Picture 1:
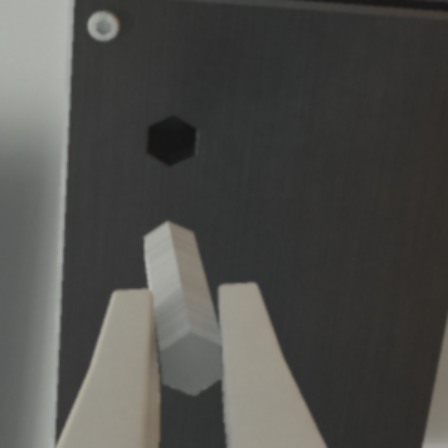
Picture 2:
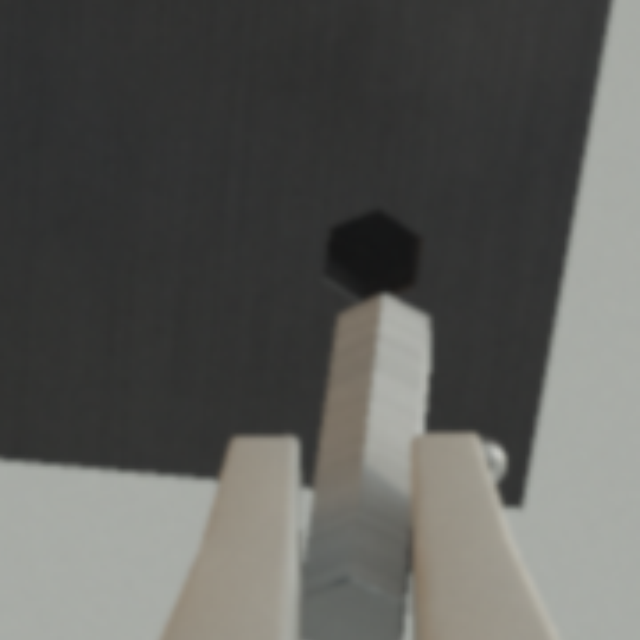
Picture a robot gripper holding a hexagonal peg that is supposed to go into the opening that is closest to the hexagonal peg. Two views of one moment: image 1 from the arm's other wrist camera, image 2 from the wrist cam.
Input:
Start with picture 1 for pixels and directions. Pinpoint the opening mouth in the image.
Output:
(172, 141)

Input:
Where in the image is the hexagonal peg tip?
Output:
(169, 247)

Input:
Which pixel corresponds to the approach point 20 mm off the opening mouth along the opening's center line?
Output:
(172, 192)

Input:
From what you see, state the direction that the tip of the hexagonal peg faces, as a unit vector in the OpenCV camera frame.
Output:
[-0.12, -0.18, 0.98]

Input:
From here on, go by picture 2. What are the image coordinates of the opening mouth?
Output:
(371, 258)

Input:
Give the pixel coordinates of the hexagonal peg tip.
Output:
(384, 335)

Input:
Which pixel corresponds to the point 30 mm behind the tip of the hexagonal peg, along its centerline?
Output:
(357, 563)

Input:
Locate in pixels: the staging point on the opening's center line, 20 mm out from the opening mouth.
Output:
(375, 353)

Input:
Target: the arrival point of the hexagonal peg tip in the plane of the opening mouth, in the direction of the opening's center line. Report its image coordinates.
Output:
(378, 204)

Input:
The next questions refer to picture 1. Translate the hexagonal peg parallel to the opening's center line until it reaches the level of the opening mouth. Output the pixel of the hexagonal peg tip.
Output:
(170, 170)

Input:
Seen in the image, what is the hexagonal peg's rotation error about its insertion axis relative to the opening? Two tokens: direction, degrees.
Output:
anticlockwise 7

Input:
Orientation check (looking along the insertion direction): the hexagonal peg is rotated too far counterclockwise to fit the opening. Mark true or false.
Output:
True

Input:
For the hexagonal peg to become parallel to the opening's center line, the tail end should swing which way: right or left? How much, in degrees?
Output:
Left, 5 deg

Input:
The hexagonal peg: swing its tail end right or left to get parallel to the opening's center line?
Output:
Left

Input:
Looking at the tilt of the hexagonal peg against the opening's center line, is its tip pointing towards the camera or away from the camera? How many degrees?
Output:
Away, 8 deg

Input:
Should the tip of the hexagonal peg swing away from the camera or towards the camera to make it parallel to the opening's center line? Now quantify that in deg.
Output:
Towards, 8 deg

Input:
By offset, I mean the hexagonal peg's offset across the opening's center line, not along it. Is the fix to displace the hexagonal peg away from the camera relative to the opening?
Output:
No

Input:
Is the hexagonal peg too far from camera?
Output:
Yes
